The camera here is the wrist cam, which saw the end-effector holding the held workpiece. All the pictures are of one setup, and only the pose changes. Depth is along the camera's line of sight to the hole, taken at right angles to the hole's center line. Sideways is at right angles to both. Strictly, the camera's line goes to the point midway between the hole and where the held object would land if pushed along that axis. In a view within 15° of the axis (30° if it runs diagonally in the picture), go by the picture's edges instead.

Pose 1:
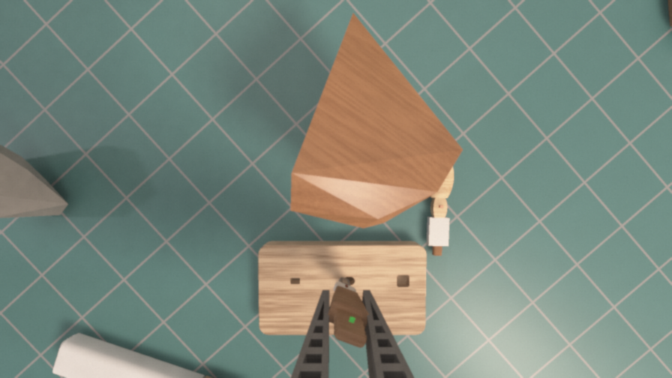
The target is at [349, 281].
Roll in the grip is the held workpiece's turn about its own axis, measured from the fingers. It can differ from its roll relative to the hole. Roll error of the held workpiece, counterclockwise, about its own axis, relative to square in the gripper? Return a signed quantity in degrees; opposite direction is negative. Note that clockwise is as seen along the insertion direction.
-21
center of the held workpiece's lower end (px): [343, 281]
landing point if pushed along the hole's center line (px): [343, 281]

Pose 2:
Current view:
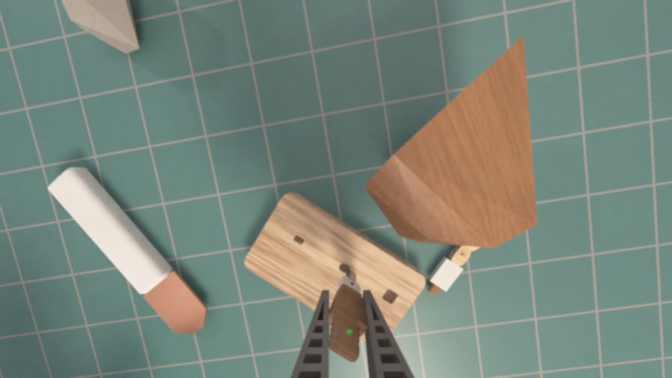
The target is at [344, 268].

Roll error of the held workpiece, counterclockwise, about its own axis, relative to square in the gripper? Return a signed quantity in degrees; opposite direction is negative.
-31
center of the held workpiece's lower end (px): [351, 274]
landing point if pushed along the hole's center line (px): [351, 273]

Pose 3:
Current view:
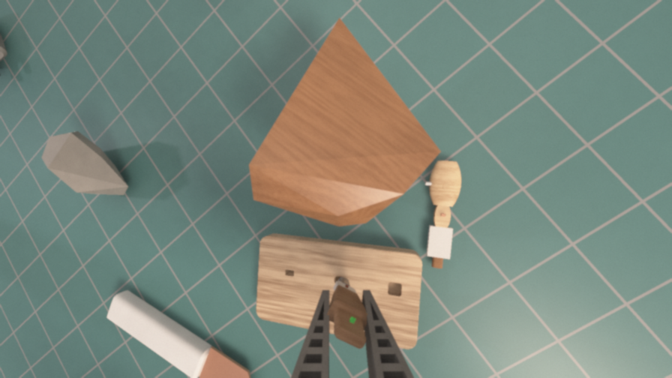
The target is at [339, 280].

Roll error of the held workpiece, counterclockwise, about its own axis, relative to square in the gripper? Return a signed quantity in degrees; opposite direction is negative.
-26
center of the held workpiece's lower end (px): [343, 281]
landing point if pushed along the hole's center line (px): [344, 280]

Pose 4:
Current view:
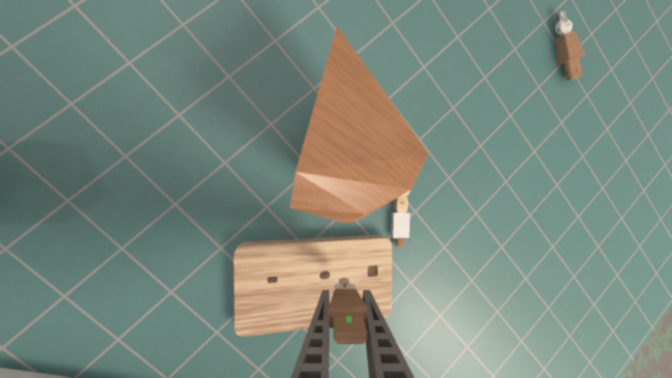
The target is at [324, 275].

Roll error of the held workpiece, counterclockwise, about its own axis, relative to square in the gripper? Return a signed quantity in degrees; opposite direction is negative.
0
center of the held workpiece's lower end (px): [343, 281]
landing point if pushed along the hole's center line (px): [339, 274]

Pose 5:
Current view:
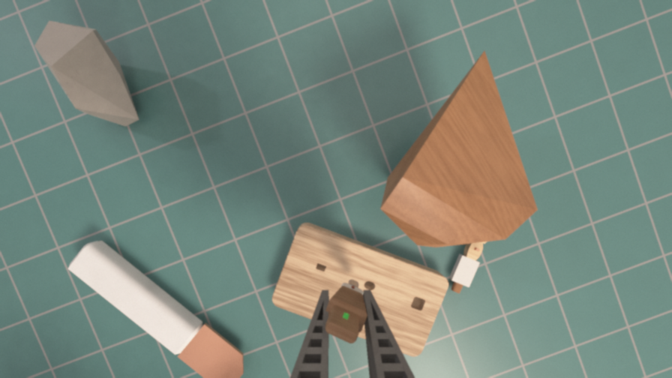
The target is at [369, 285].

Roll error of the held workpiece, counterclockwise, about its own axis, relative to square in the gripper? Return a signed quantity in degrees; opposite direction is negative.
-19
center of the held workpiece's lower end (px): [353, 283]
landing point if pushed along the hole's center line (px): [352, 279]

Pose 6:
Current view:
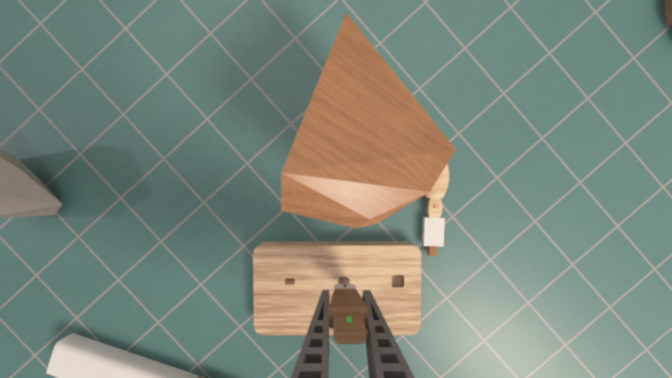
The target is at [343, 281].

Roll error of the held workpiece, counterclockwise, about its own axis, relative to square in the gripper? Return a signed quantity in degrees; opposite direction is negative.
0
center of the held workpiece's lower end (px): [343, 281]
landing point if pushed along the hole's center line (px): [343, 281]

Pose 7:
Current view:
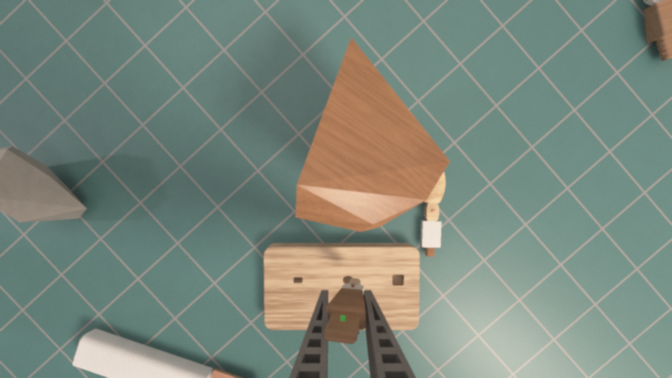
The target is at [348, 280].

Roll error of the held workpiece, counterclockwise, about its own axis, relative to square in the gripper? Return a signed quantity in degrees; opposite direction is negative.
0
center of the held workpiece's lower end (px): [355, 281]
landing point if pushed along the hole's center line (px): [353, 273]

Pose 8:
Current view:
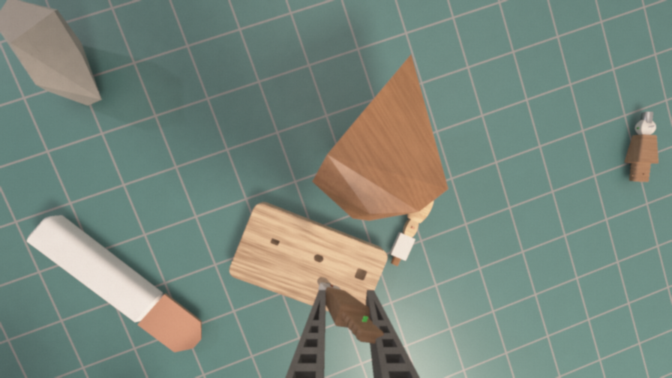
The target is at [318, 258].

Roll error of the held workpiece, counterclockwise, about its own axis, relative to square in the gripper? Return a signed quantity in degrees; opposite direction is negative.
-22
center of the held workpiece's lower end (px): [321, 280]
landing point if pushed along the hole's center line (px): [320, 263]
